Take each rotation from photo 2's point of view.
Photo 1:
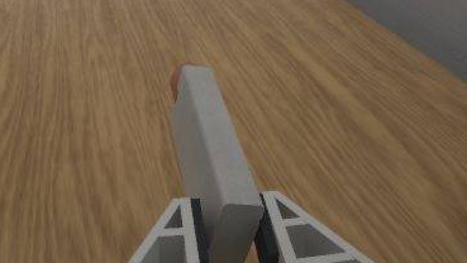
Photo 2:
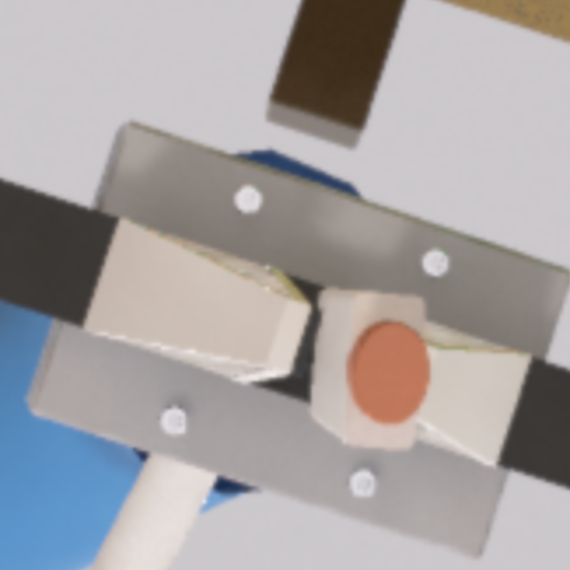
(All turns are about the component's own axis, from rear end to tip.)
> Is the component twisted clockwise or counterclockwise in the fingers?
counterclockwise
